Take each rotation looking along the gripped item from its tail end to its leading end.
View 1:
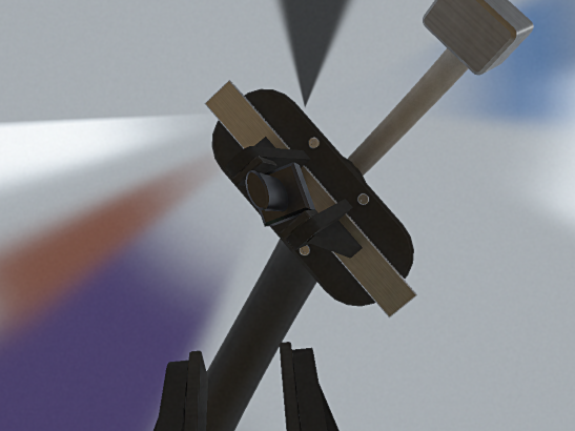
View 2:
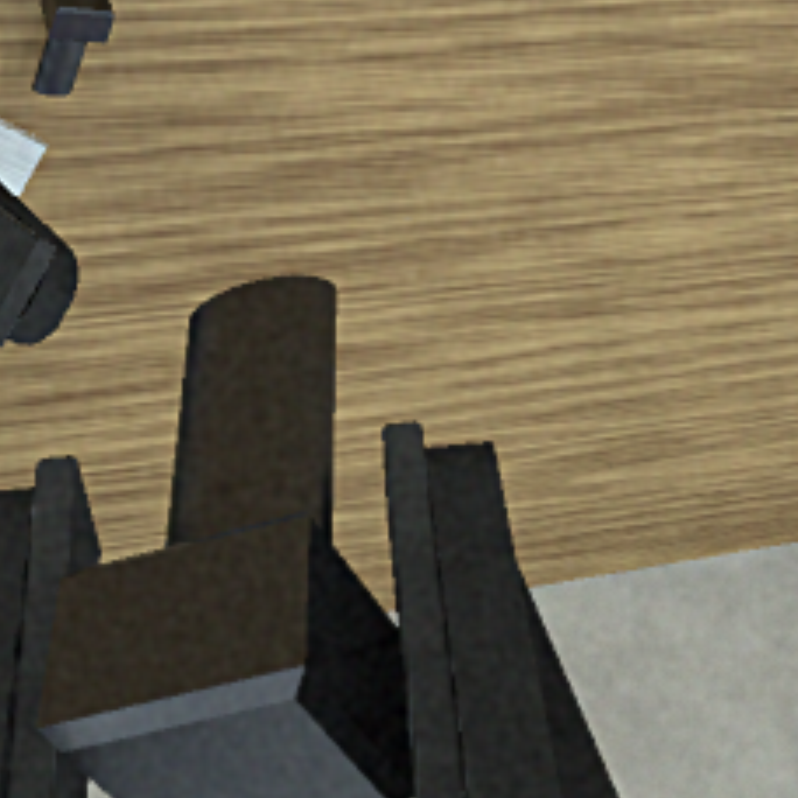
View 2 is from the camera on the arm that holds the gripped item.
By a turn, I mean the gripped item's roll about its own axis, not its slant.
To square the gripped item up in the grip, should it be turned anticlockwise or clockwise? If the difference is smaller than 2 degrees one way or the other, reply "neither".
clockwise
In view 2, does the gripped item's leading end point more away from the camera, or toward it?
away
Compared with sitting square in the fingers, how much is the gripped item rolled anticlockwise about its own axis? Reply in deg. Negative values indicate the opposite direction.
20
